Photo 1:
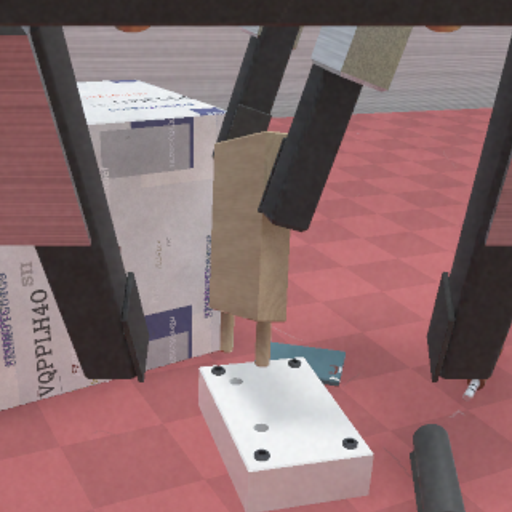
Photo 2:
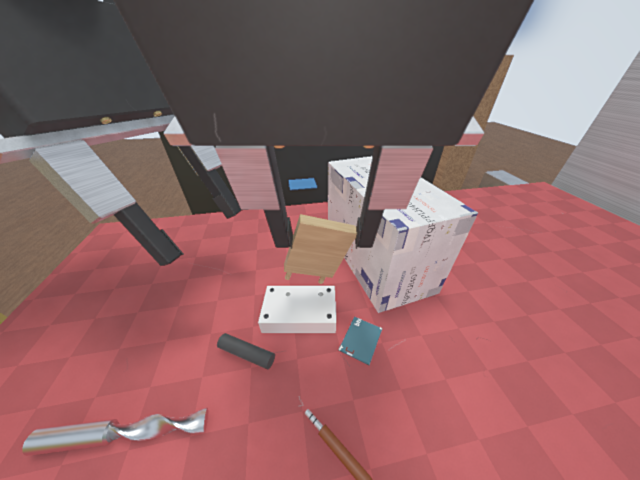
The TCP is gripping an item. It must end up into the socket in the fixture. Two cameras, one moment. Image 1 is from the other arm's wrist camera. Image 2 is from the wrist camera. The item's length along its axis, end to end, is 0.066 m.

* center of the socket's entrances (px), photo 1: (247, 403)
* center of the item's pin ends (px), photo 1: (243, 358)
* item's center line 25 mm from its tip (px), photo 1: (246, 278)
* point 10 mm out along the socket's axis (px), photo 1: (249, 376)
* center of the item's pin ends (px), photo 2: (304, 280)
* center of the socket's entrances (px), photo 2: (304, 294)
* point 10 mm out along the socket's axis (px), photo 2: (303, 286)
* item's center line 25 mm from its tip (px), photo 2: (312, 262)
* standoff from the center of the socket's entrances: 16.2 mm
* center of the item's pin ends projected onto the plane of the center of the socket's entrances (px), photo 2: (305, 292)
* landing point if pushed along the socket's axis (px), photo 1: (241, 403)
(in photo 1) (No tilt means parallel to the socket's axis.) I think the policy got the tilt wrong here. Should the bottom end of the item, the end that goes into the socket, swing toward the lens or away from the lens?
away
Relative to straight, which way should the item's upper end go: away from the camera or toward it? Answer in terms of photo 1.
Its upper end should go toward the camera.
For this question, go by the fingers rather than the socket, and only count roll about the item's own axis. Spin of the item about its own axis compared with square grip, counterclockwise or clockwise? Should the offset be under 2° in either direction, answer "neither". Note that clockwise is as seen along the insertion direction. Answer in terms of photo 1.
counterclockwise
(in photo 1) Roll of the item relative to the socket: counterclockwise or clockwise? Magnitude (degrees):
6° counterclockwise
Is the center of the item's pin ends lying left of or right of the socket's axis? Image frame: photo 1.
left
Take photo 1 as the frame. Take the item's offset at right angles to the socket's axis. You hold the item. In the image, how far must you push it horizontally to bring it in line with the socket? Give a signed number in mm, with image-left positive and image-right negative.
-2.1 mm
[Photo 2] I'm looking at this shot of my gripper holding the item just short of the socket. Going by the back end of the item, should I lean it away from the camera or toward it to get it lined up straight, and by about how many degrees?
Away from the camera, 8°
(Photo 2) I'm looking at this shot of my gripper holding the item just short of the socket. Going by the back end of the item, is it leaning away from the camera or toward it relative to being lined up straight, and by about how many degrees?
Toward the camera, 8°
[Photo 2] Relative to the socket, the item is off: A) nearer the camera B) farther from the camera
B
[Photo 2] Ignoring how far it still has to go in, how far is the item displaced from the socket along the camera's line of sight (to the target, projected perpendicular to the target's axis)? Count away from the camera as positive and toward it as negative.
+2.0 mm
